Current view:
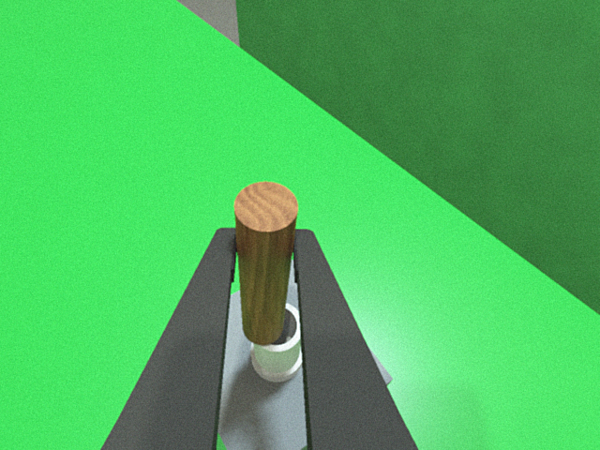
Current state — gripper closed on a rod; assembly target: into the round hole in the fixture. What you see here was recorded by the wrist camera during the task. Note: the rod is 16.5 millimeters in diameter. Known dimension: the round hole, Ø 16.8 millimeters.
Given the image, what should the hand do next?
Tilt the rod's rear end 3° left and 2° toward the camera, pivoting on its tip. Move the rod 6 mm right and 1 mm away from the camera. Then slide it straight in.
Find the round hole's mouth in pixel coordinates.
[277, 325]
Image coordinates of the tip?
[262, 325]
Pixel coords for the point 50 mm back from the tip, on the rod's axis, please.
[264, 261]
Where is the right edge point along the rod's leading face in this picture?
[283, 324]
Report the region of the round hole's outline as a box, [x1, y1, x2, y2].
[256, 306, 297, 345]
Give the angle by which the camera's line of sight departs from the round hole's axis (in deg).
20°
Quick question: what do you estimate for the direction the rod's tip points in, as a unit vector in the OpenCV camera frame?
[-0.08, 0.59, 0.80]
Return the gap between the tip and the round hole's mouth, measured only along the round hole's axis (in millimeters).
4 mm
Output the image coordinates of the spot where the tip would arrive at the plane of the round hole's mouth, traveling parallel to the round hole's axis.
[263, 328]
